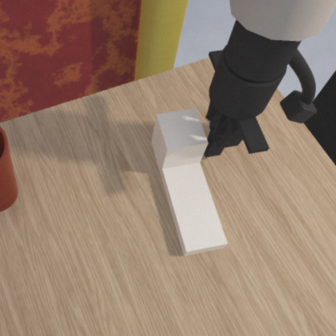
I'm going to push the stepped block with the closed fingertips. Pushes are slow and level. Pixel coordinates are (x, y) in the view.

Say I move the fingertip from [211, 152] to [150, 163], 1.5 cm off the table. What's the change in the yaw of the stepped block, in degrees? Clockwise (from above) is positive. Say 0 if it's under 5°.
-36
